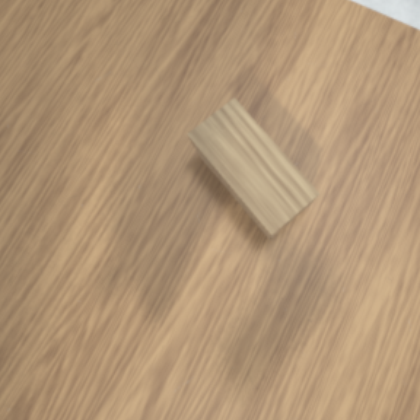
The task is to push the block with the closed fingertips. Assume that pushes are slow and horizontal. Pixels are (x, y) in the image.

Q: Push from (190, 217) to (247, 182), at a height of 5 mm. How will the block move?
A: It slides along with almost no turn.

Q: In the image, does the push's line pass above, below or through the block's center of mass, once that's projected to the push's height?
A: Through it

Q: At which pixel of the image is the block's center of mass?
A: (252, 172)

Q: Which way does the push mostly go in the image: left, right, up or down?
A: right
